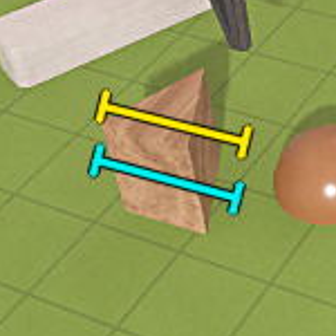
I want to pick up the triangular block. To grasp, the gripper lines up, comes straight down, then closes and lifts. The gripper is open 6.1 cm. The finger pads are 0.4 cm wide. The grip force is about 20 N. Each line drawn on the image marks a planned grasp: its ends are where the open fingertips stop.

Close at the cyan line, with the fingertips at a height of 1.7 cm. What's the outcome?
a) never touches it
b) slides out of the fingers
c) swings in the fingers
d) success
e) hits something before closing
d
